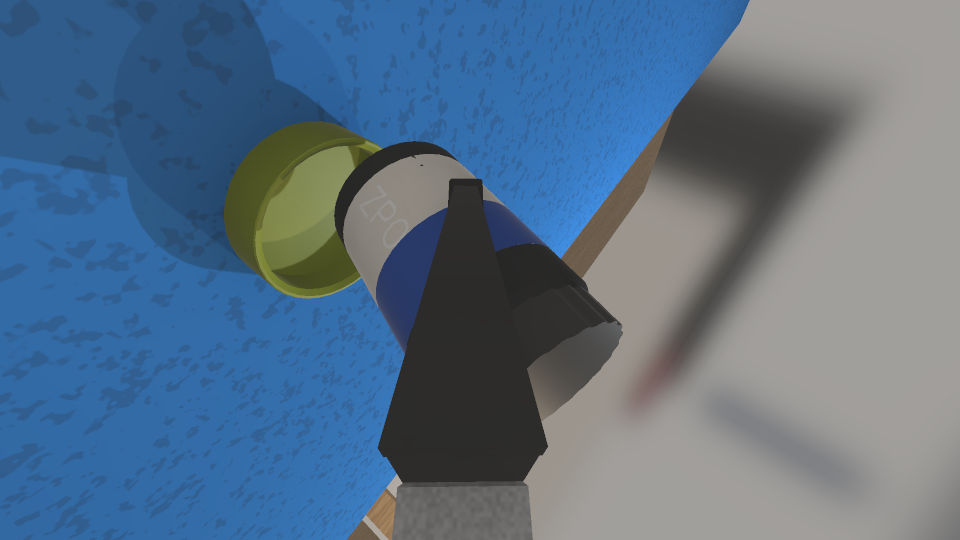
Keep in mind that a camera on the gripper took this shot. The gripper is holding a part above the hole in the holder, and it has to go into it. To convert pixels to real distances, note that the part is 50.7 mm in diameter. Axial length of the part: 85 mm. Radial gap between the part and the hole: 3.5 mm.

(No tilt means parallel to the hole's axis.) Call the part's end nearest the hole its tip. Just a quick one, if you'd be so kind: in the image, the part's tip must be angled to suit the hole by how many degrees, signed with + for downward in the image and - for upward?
+16°
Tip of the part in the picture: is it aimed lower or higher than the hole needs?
higher
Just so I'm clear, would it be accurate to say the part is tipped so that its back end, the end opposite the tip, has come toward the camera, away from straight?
Yes
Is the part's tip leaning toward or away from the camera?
It's leaning away from the camera.
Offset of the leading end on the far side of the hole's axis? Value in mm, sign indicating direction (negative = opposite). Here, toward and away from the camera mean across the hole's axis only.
3.9
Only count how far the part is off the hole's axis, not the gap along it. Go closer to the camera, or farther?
Closer.
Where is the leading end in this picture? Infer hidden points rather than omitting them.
(402, 204)
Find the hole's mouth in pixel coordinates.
(341, 224)
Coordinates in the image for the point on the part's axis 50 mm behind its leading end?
(474, 296)
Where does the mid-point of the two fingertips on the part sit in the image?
(465, 259)
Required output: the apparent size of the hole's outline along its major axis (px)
158 px
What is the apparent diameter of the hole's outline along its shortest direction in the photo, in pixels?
116 px
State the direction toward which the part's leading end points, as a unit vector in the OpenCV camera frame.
[-0.53, -0.64, 0.55]
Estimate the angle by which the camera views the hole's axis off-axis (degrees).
47°
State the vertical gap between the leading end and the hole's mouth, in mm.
15.8 mm
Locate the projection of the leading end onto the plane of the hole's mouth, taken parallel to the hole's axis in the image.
(373, 187)
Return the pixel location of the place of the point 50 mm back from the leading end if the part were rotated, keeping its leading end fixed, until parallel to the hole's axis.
(514, 268)
